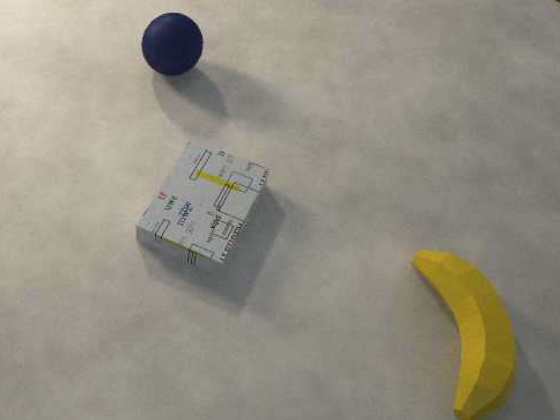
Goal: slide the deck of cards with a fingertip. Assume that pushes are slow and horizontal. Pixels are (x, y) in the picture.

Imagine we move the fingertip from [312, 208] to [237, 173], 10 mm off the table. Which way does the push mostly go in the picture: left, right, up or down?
left

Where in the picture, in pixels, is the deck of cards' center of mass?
[204, 204]

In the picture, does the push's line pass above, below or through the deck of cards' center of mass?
Above it

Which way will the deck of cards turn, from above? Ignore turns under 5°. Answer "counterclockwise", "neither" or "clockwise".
counterclockwise
